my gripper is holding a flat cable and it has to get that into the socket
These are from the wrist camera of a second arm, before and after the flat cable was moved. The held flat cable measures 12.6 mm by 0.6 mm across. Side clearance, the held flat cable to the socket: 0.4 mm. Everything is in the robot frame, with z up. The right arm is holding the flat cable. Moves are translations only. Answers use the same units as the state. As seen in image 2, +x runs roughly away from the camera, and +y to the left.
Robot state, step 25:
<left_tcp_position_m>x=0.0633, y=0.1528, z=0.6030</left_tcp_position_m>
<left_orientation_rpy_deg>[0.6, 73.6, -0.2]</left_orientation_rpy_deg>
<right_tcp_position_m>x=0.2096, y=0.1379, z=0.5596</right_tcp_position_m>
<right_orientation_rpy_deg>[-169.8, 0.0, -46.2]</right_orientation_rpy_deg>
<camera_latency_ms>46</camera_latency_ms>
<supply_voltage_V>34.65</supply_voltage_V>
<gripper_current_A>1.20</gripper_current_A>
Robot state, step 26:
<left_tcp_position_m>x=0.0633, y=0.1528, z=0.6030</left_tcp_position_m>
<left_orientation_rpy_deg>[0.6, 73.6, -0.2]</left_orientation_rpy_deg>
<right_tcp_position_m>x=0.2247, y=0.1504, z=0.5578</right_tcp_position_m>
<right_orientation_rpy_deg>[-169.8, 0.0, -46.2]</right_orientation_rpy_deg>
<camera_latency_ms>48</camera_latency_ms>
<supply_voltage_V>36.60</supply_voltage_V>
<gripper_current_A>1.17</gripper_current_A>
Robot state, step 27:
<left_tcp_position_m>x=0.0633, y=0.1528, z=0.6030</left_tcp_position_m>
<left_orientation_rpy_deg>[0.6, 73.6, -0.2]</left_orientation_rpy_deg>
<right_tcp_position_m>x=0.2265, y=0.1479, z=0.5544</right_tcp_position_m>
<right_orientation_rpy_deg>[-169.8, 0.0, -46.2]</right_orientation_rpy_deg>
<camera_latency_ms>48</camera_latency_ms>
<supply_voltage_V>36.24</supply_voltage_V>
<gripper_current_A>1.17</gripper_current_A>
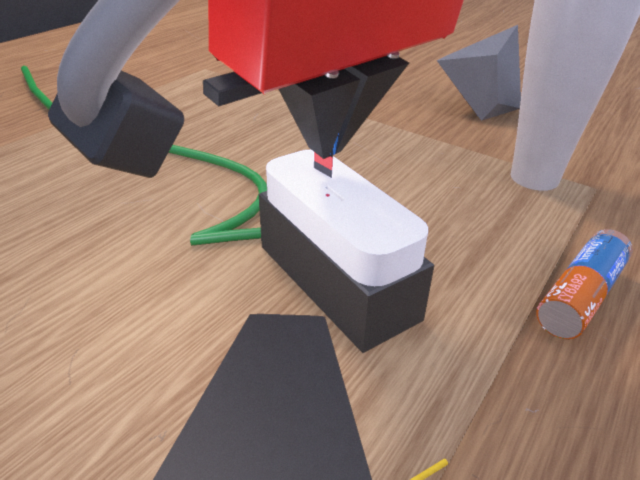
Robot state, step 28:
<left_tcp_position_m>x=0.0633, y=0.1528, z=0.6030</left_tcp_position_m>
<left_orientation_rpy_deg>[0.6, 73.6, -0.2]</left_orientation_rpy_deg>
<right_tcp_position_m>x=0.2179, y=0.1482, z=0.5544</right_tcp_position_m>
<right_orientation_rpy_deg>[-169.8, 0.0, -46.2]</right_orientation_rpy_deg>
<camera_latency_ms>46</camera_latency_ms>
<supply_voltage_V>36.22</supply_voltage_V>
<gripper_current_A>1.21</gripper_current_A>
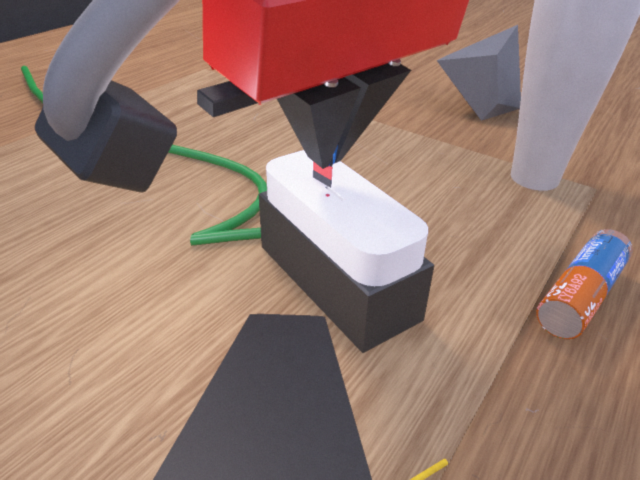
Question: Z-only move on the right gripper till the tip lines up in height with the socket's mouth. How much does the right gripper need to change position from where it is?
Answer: x=0.0000, y=0.0000, z=-0.0004
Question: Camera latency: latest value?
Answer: 46 ms
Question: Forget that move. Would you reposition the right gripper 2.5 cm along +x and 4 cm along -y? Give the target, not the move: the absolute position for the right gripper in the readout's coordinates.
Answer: x=0.2429, y=0.1082, z=0.5544
